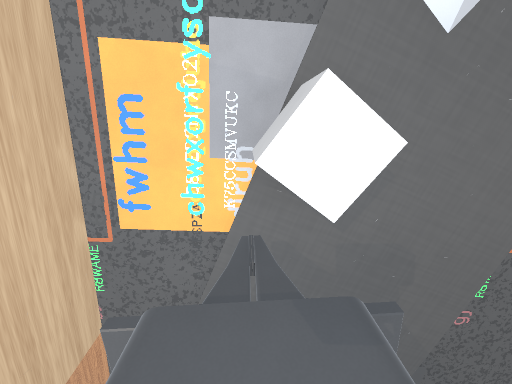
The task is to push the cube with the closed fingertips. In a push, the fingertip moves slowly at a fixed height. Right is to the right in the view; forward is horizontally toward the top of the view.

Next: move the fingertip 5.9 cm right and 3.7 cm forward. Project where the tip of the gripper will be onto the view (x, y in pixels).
(350, 183)

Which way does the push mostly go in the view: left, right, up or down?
right

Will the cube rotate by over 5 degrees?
Yes.

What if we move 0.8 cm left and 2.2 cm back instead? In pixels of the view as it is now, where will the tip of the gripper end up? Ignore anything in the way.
(238, 271)
